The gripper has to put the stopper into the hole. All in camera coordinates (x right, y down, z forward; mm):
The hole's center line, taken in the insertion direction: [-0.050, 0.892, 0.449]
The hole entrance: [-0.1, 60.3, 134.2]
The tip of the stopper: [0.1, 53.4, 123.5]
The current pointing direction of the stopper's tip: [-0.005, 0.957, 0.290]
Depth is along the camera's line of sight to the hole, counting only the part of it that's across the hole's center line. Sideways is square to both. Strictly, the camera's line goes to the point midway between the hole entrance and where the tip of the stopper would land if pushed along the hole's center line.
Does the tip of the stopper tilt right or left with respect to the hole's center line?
Right

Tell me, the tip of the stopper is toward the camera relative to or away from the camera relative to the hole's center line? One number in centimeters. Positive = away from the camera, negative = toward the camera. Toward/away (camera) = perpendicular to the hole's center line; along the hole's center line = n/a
-0.6

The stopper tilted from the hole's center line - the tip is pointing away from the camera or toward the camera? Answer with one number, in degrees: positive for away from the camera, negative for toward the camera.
-10
